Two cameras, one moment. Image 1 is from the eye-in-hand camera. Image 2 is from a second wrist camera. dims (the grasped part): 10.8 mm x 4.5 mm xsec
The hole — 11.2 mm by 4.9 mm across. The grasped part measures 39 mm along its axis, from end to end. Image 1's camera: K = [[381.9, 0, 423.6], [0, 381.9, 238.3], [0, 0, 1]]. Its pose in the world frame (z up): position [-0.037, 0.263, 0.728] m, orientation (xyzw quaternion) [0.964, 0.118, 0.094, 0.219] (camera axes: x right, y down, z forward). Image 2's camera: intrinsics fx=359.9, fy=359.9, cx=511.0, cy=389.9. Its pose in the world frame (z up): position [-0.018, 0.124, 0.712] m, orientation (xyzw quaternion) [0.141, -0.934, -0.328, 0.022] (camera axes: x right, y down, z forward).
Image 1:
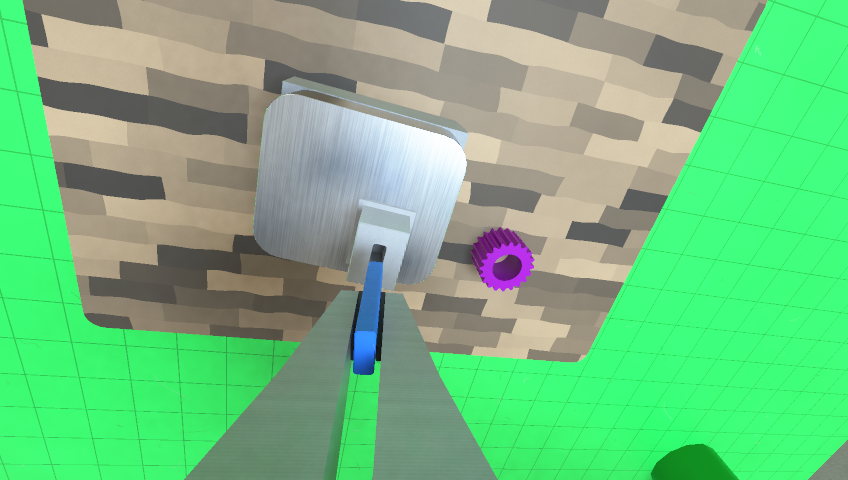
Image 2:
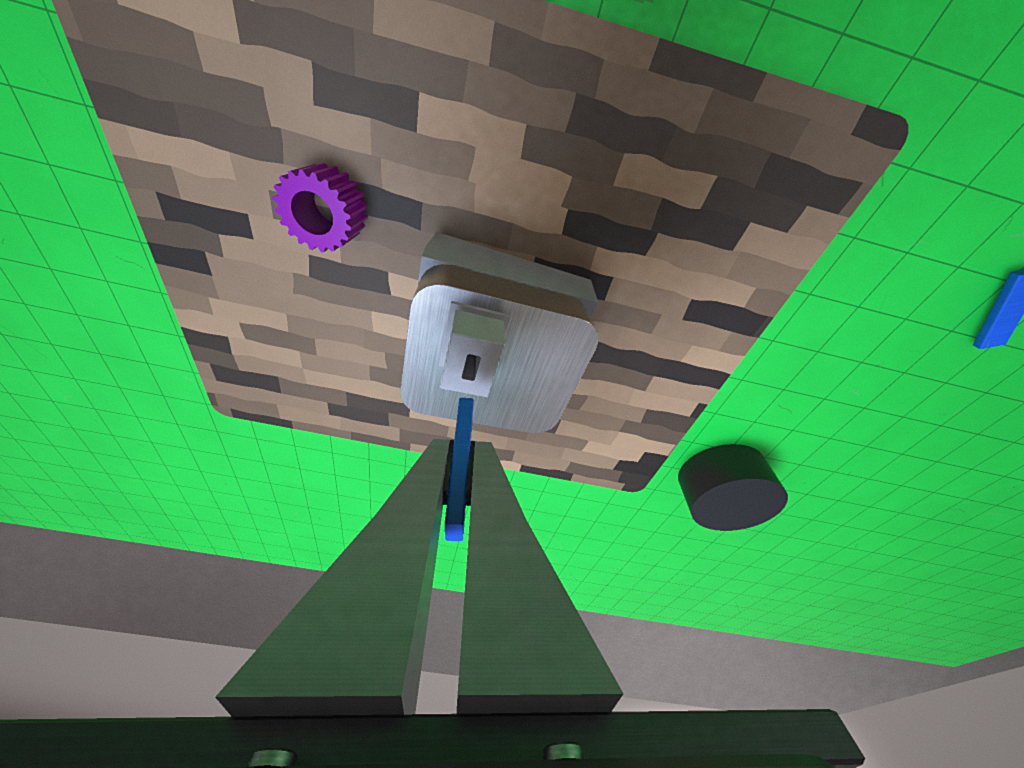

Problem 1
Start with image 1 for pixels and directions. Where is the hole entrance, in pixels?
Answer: (376, 258)
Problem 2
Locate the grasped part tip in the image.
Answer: (375, 277)
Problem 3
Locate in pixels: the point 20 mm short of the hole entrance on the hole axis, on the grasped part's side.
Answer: (372, 289)
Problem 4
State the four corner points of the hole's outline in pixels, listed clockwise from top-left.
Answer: (373, 243), (387, 246), (380, 273), (366, 270)
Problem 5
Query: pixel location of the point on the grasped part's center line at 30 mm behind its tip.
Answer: (367, 330)
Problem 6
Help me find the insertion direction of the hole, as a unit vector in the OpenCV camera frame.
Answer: [-0.04, -0.43, 0.90]
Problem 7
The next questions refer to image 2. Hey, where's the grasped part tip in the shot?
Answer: (466, 408)
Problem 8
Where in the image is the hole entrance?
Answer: (471, 367)
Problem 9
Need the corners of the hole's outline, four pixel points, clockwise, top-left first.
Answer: (467, 353), (481, 356), (474, 381), (460, 378)
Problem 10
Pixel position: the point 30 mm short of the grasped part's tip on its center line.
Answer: (457, 496)
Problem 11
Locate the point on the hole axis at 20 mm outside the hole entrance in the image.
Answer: (467, 406)
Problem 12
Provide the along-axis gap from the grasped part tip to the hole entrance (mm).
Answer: 17.9 mm
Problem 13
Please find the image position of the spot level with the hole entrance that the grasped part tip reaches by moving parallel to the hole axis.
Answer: (469, 374)
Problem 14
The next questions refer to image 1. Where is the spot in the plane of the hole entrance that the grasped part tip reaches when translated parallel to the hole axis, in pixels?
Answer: (379, 251)
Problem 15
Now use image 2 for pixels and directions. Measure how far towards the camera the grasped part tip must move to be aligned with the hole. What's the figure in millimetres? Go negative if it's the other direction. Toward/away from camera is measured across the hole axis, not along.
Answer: 2.9
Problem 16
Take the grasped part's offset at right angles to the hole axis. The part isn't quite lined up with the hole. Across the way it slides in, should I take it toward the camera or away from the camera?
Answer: toward
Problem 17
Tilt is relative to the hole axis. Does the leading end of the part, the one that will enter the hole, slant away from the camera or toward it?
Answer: toward
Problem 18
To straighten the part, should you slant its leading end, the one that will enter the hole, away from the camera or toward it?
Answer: away
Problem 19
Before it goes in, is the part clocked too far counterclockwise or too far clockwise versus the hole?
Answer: counterclockwise
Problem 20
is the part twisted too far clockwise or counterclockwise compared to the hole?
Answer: counterclockwise
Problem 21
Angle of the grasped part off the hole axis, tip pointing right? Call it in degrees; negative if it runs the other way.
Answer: 1
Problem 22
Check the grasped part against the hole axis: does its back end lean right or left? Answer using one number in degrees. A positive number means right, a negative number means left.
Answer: -1
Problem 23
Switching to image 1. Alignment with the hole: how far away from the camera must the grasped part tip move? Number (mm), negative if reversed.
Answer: 2.9
